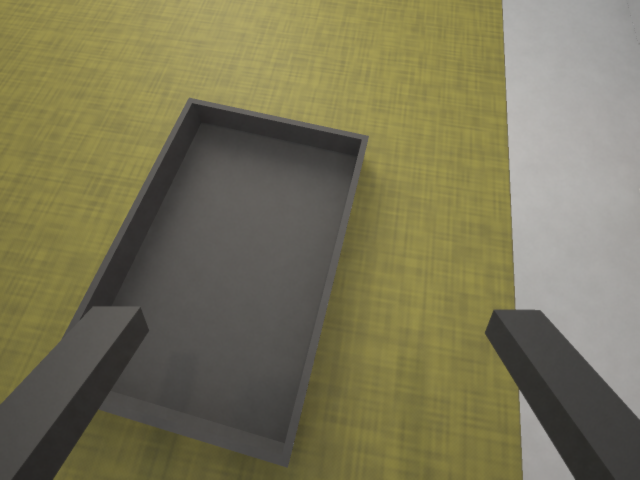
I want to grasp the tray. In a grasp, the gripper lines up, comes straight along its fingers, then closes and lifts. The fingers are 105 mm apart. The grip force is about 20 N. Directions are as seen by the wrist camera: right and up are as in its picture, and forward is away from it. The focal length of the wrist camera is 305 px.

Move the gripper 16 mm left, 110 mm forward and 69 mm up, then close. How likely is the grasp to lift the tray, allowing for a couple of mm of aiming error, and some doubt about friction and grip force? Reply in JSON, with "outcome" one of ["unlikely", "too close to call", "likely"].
{"outcome": "likely"}
